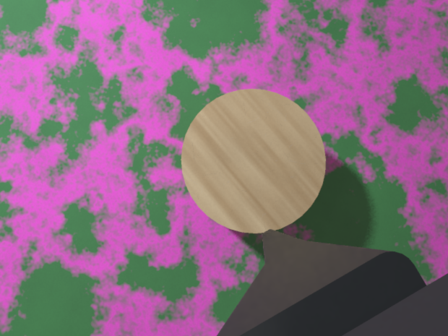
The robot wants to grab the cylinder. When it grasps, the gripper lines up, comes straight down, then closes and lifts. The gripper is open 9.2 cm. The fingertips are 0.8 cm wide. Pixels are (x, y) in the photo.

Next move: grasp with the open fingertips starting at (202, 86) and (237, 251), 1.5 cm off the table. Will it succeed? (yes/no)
yes
